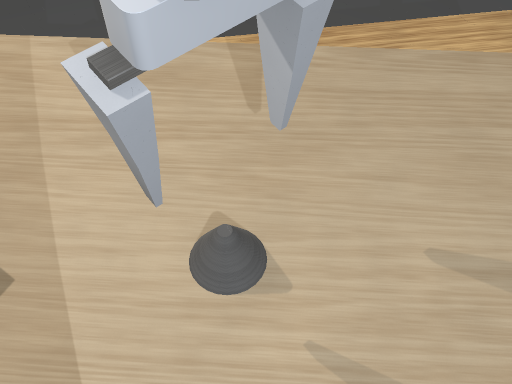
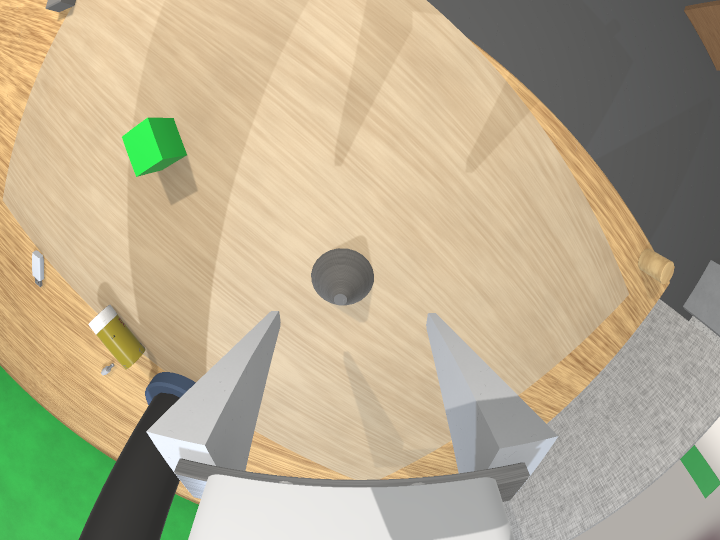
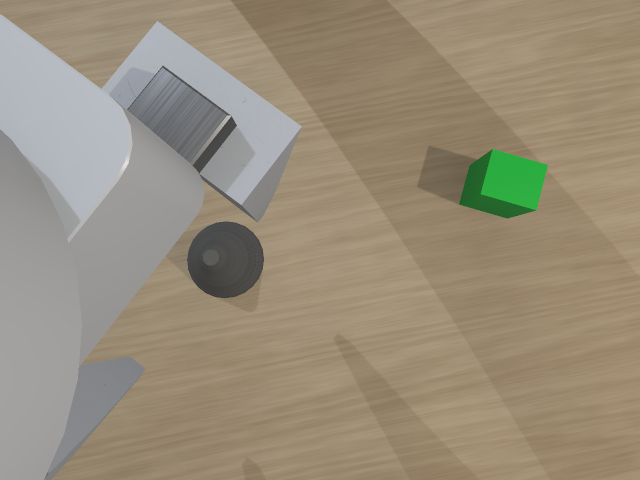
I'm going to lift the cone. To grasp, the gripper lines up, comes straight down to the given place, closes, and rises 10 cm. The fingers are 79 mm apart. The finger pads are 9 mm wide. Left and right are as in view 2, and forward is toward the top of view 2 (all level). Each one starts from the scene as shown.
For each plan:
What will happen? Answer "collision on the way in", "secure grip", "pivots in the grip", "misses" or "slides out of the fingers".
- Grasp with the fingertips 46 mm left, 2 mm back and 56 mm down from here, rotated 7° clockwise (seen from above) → collision on the way in
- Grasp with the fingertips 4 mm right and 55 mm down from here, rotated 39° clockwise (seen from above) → misses
